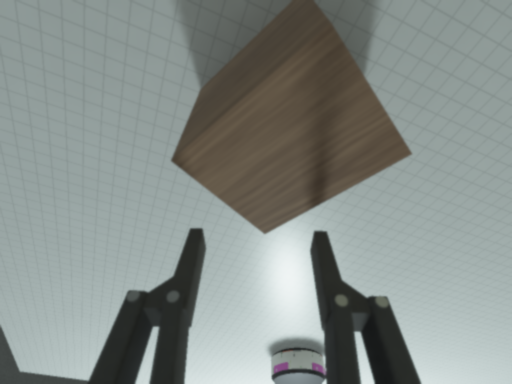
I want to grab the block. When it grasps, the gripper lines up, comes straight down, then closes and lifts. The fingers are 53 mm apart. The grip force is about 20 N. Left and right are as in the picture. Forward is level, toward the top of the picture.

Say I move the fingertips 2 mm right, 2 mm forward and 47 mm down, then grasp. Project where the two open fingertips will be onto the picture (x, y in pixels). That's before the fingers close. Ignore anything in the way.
(220, 177) and (306, 178)

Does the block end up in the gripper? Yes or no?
No

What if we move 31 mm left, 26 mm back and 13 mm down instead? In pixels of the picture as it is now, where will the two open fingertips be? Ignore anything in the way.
(160, 248) and (250, 250)

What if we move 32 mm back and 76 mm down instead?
(224, 188) and (294, 189)

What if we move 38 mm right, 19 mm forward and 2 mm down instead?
(284, 209) and (400, 212)

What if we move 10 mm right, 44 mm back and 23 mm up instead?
(227, 326) and (326, 328)

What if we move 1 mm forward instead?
(204, 238) and (311, 240)

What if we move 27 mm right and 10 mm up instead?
(259, 256) and (372, 258)

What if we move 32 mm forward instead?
(196, 190) and (321, 193)

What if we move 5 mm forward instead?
(203, 232) and (312, 234)
